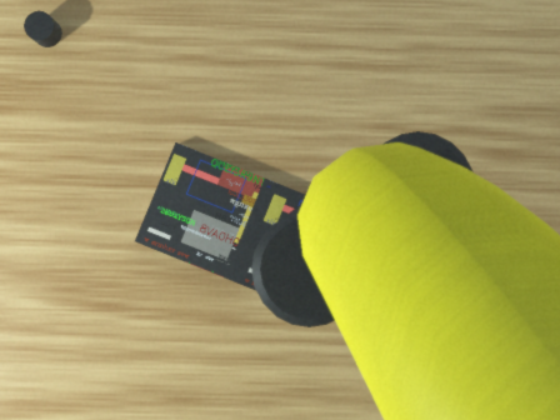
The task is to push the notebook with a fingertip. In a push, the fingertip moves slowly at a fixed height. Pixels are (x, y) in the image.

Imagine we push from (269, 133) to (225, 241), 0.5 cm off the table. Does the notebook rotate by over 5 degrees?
No
